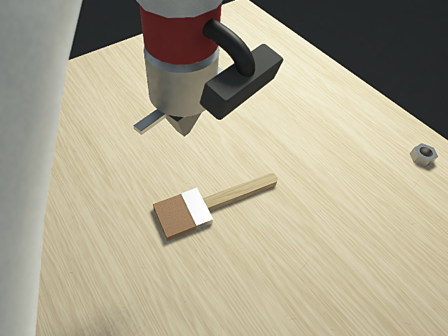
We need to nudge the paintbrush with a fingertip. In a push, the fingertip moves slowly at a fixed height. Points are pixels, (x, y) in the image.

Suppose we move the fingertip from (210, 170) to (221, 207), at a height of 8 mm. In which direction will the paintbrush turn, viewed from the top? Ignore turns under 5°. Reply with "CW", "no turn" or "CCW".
CW
